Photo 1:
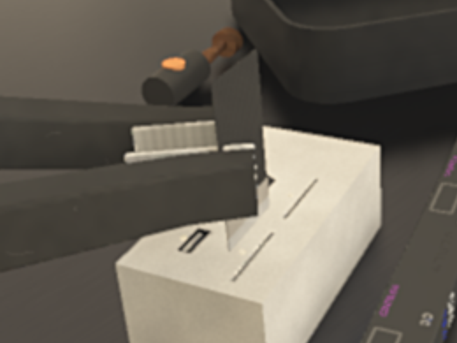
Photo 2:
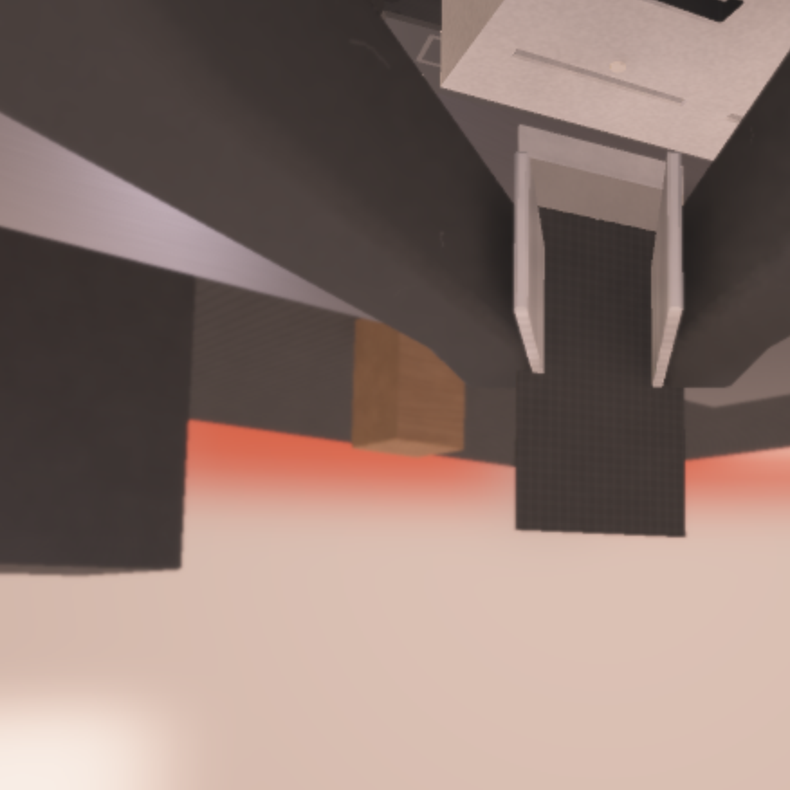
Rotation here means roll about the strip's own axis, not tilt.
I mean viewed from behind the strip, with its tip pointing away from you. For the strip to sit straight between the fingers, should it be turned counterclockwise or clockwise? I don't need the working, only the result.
Counterclockwise
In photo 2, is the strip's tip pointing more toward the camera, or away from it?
Away
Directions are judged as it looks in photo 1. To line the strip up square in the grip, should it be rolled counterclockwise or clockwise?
Counterclockwise
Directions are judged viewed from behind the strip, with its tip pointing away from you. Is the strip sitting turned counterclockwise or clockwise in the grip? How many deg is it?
Clockwise, 28.9°
